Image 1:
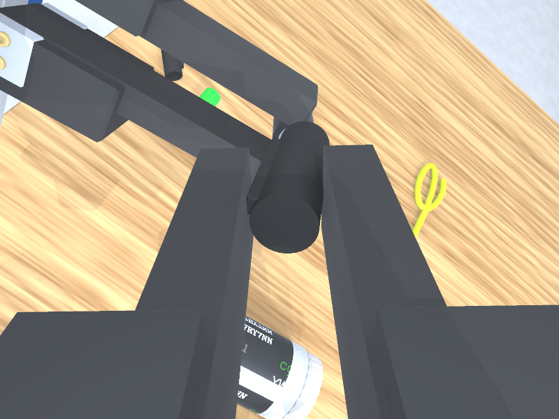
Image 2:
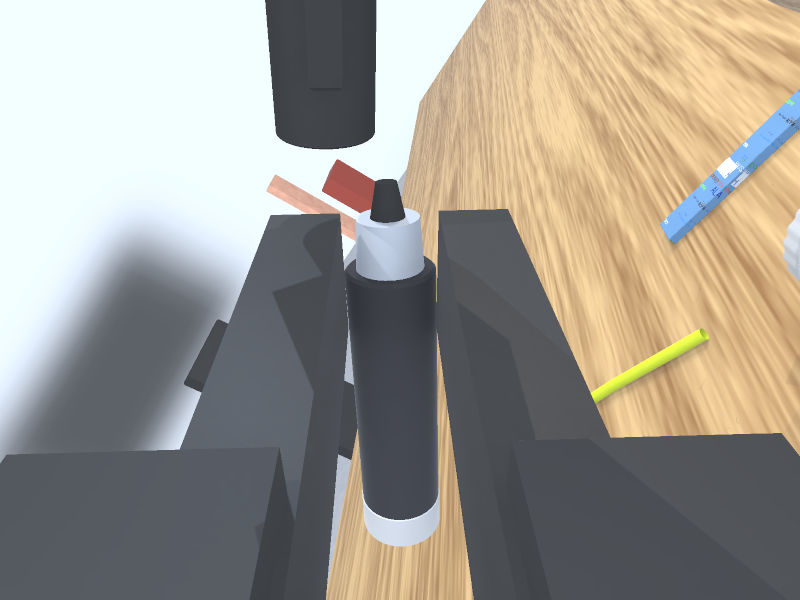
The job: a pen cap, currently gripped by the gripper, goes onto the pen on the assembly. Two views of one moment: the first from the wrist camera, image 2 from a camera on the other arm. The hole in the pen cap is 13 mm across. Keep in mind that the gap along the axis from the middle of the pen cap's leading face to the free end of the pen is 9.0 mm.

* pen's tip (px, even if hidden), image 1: (295, 159)
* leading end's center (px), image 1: (304, 144)
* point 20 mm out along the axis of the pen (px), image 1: (297, 188)
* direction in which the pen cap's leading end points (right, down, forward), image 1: [0.16, -0.52, 0.84]
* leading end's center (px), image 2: (325, 133)
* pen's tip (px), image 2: (386, 181)
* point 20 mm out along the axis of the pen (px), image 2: (380, 54)
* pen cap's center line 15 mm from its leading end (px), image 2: (322, 30)
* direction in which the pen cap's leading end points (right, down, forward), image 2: [-0.03, 0.83, 0.55]
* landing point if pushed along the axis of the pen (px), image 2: (330, 188)
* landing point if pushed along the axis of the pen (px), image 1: (303, 134)
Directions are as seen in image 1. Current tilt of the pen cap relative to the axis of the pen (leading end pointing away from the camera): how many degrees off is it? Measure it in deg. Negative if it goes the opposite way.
1
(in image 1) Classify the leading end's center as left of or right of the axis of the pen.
right
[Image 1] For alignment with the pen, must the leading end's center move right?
no
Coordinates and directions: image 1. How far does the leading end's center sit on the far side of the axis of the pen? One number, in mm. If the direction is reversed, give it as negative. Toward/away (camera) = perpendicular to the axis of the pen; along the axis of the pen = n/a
-8.9
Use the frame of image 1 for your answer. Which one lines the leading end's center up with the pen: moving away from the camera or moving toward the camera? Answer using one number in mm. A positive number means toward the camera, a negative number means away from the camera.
-8.9
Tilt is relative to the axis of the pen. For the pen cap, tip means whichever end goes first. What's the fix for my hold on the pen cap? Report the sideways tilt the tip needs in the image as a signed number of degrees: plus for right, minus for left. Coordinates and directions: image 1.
-8°
